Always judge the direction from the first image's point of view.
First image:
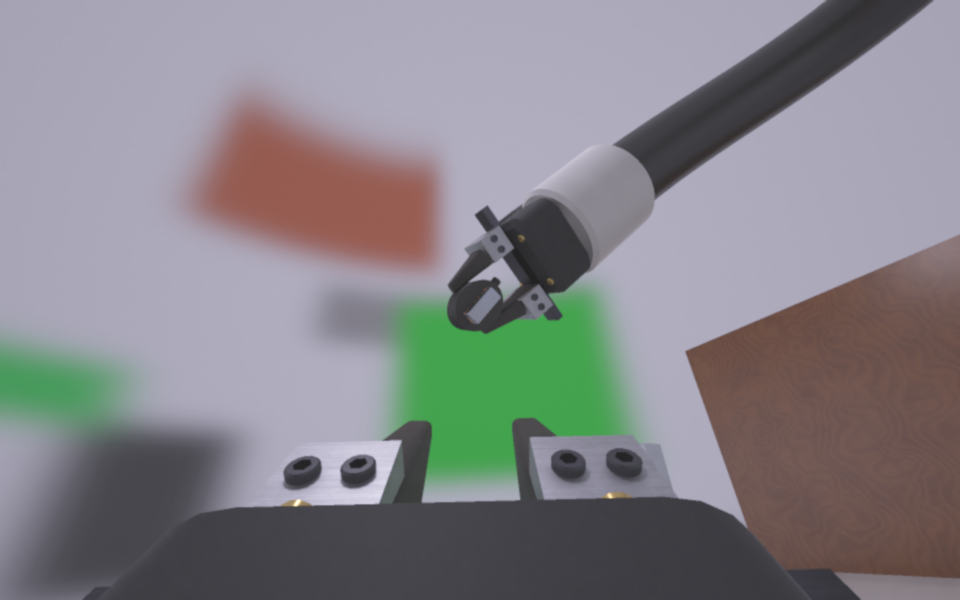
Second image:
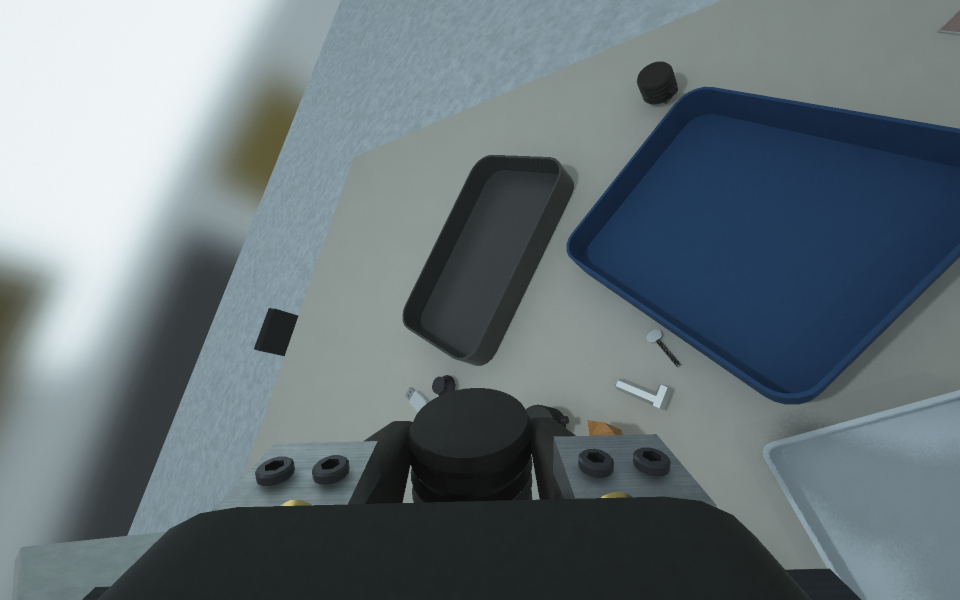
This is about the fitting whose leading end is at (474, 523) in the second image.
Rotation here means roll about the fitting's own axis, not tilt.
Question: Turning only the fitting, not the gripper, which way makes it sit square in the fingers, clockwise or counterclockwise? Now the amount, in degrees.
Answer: clockwise, 9°

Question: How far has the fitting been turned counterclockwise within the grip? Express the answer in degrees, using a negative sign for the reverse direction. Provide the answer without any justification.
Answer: 9
